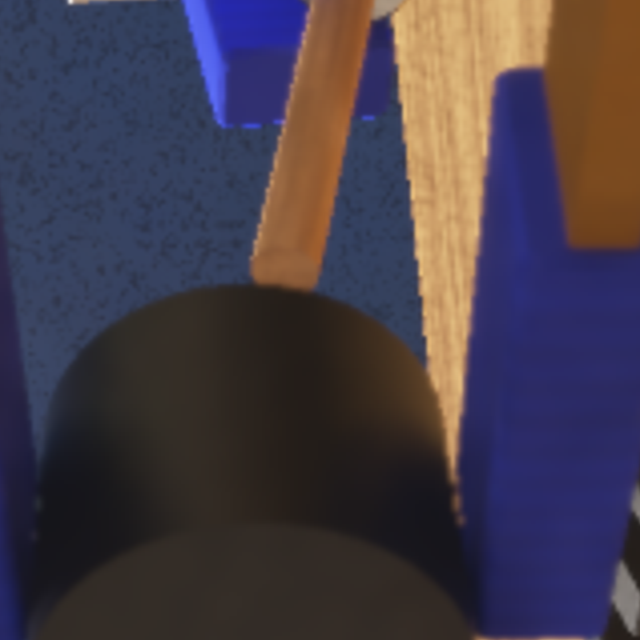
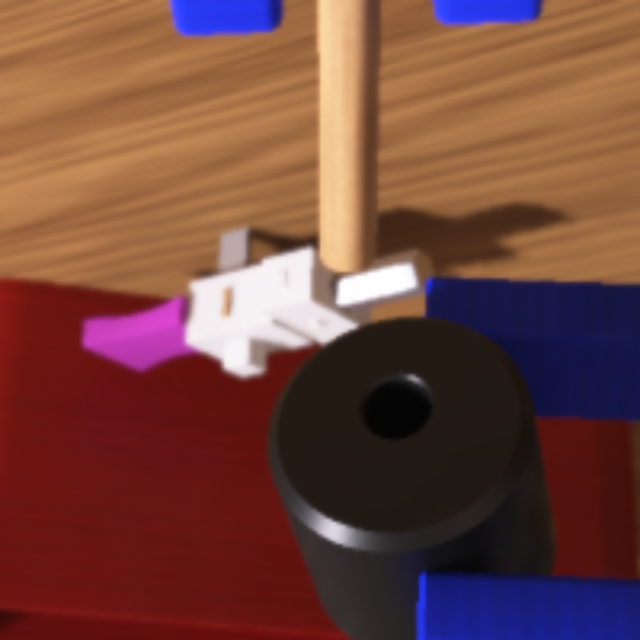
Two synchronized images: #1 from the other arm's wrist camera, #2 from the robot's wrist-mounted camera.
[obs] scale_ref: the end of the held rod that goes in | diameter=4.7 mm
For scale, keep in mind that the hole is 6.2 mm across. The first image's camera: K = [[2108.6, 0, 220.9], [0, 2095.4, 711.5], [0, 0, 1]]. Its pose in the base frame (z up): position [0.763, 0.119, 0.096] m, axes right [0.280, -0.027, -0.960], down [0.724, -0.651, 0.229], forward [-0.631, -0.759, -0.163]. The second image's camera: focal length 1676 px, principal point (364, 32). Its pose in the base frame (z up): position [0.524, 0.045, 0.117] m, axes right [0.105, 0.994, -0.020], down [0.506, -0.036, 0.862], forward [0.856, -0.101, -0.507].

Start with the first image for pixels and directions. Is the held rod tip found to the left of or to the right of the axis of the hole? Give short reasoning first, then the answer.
Tip at (284, 270), hole at (268, 441)
Gap along the axis ≈ 20.1 mm
Pushed straight in, it lands at (297, 453)
Its miss has a component of 27.6 px right
Scale that way ≈ 16.37 px/mm
Offset = 27.6 / 16.37 = 1.7 mm
Answer: Right

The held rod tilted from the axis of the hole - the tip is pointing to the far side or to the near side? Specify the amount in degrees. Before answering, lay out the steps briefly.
Tip at (284, 270)
20 mm back along its center line: (325, 83)
If it were straight, that would be at (274, 121)
The difference has a component of 38.9 px to the near side
At about 12.21 px/mm, that's 38.9 / 12.21 = 3.2 mm
Its rear end leans asin(3.2 / 20) = 9° that way, so its tip points to the far side
Answer: Far side, 9°

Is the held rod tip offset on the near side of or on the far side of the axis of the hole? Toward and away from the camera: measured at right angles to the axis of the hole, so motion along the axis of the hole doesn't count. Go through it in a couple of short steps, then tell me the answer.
The first image: tip at (284, 270), hole at (268, 441)
The second image: tip at (348, 253), hole at (396, 406)
Let g be the gap along the axis, d the offset away from the first image's camera, and s the offset to the right in the first image
s ≈ 1.7 mm
In the first image it looks 11.5 mm out along the axis: 0.61 g - 0.79 d + 0.01 s = 11.5
In the second image it looks 12.9 mm out along the axis: 0.57 g + 0.25 d + 0.79 s = 12.9
Solving: g = 19.9 mm, d = 0.8 mm
Answer: Far side

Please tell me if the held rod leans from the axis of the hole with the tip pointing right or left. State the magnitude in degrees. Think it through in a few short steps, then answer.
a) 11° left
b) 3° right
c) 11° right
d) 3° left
Tip at (284, 270)
20 mm back along its center line: (325, 83)
If it were straight, that would be at (274, 121)
The difference has a component of 52.3 px right
At about 13.53 px/mm, that's 52.3 / 13.53 = 3.9 mm
Its rear end leans asin(3.9 / 20) = 11° that way, so its tip points left
Answer: a
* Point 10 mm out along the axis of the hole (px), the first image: (263, 346)
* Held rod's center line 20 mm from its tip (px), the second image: (349, 55)
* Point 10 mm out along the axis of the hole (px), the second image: (378, 341)
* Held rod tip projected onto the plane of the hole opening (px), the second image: (386, 390)
